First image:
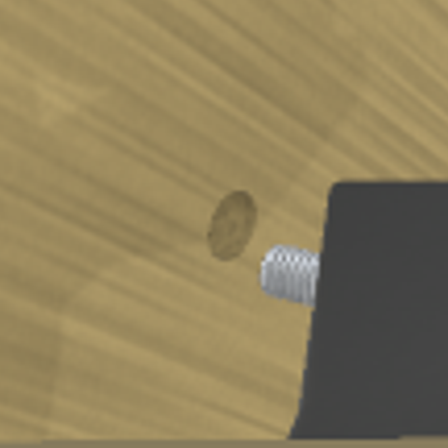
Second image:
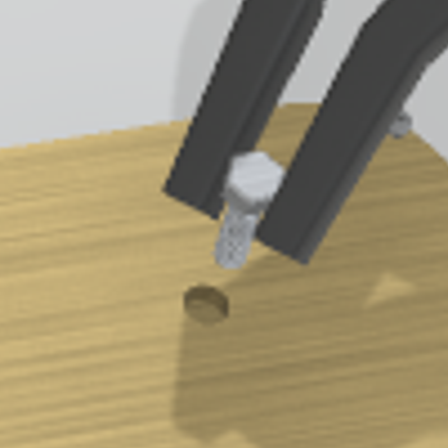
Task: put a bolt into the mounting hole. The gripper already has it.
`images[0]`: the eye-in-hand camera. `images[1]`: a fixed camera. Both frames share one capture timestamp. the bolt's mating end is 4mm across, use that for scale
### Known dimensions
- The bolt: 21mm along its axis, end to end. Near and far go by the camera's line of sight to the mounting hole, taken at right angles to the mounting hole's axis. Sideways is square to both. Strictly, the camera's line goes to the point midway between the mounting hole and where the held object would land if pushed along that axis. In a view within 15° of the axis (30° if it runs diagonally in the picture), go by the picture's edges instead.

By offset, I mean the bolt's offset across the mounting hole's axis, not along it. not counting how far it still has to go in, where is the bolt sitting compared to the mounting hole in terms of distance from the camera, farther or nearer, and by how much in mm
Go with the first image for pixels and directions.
nearer, 2.7 mm
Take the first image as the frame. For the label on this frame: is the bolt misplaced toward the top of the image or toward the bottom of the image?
Bottom
